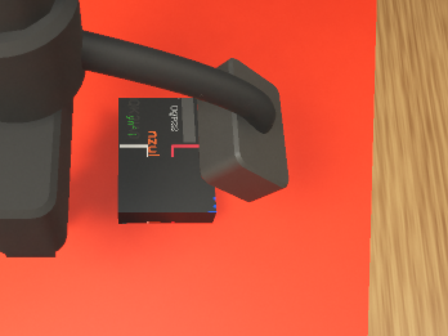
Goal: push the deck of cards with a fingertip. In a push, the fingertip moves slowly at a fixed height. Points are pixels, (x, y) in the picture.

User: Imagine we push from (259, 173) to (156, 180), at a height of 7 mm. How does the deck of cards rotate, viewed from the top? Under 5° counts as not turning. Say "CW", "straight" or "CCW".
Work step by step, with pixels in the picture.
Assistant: In the picture, it goes mostly left.
The center of mass is at (164, 159).
The push's line passes below the center of mass.
Pushing left, below the center of mass, turns it clockwise.
Answer: CW
